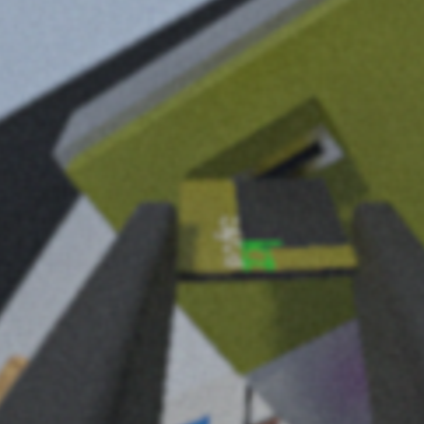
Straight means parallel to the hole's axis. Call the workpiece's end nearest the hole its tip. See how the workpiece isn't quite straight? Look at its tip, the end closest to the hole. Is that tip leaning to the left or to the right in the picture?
Left
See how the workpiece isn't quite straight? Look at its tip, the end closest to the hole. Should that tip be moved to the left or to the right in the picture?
Right
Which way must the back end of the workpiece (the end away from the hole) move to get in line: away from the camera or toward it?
Away from the camera
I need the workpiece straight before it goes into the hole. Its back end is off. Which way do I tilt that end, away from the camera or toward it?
Away from the camera.
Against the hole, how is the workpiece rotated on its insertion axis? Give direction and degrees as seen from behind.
Clockwise 33°
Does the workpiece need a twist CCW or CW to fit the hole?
It needs a 33° twist CCW.
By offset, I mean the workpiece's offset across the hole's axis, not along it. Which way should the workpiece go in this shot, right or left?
It should go right.
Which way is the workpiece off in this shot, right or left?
It's off to the left.
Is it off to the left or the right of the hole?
left
